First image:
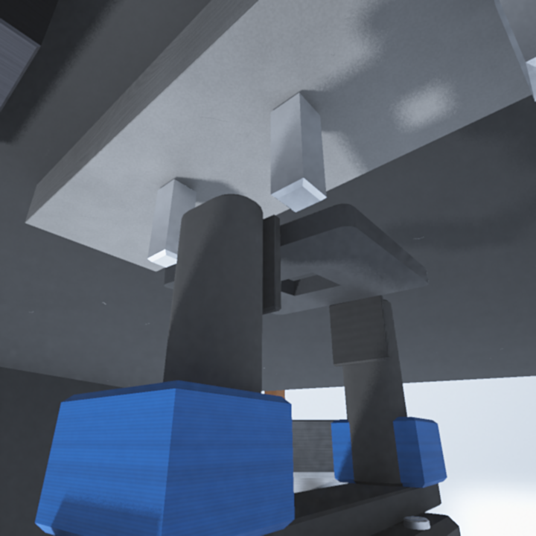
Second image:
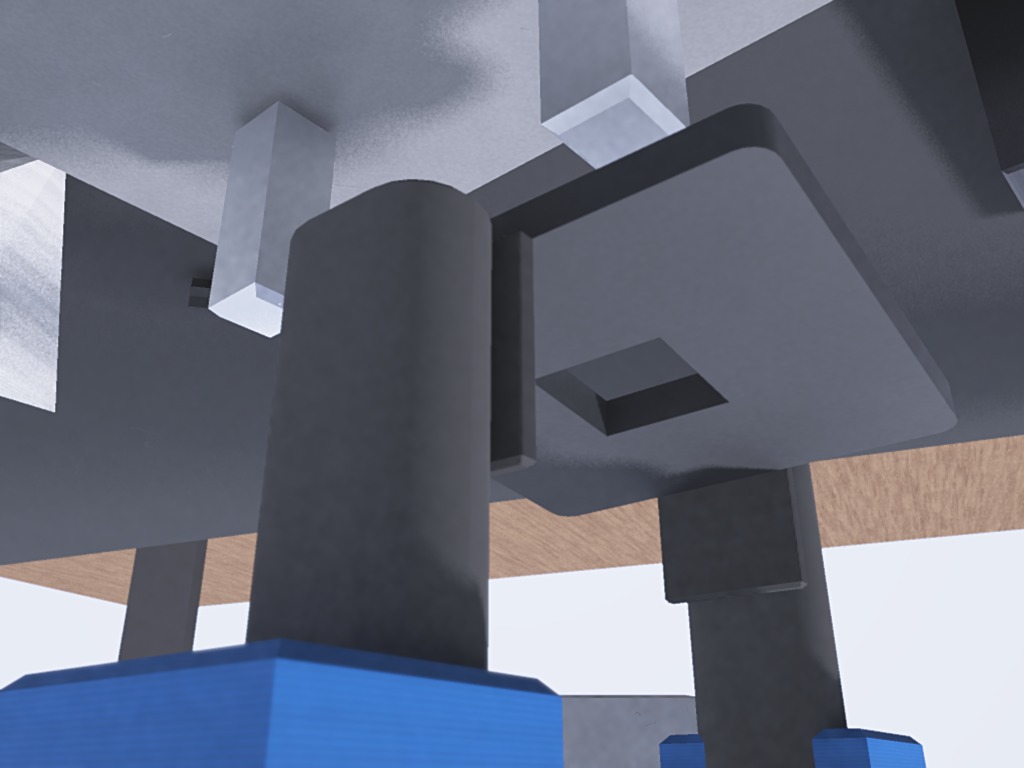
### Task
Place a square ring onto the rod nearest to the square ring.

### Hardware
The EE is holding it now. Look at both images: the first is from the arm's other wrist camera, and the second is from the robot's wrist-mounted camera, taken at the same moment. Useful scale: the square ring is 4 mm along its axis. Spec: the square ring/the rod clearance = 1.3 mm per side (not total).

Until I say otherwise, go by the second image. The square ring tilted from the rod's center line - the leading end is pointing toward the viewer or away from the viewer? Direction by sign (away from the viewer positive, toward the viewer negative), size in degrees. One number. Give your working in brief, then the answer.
If it were straight, the square ring would be seen about 64° from end-on
It's seen about 58° from end-on
Its rear end leans 64 - 58 = 6° toward the viewer, so its leading end points away from the viewer
Answer: 6
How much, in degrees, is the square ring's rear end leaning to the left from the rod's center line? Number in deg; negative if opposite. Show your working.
Leading end at [629, 353]
10 mm back along its center line: [632, 442]
If it were straight, that would be at [635, 447]
The difference has a component of 3.0 px to the left
At about 10.54 px/mm, that's 3.0 / 10.54 = 0.3 mm
Its rear end leans asin(0.3 / 10) = 2° that way, so its leading end points to the right
Answer: 2
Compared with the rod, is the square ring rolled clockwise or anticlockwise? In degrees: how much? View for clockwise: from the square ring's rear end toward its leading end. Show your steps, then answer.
Across its leading end, its midline runs from [444, 415] to [877, 271]
Matched to the rod, that would run from [452, 419] to [871, 263]
So it's rolled about 3° clockwise
Answer: clockwise, 3 deg
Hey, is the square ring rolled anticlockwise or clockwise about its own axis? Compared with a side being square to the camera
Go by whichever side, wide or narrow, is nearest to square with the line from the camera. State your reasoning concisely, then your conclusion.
Across its leading end, its midline runs from [444, 415] to [877, 271]
Square to the camera, that would run from [392, 361] to [885, 345]
So it's rolled about 29° anticlockwise
Answer: anticlockwise
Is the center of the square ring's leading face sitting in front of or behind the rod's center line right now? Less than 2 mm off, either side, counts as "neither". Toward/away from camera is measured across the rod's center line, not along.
behind
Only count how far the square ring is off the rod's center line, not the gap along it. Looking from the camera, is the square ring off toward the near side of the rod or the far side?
Far side
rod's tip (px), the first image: [298, 199]
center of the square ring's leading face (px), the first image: [301, 268]
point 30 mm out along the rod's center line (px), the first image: [303, 296]
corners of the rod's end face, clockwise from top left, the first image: [277, 198], [302, 186], [320, 200], [295, 212]
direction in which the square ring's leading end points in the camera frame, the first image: [-0.04, -0.95, 0.31]
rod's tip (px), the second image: [616, 138]
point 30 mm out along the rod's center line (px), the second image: [633, 393]
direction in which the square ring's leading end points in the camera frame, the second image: [0.04, -0.86, 0.50]
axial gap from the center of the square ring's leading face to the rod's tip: 24.0 mm
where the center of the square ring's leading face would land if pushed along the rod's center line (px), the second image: [617, 160]
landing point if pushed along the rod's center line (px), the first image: [298, 191]
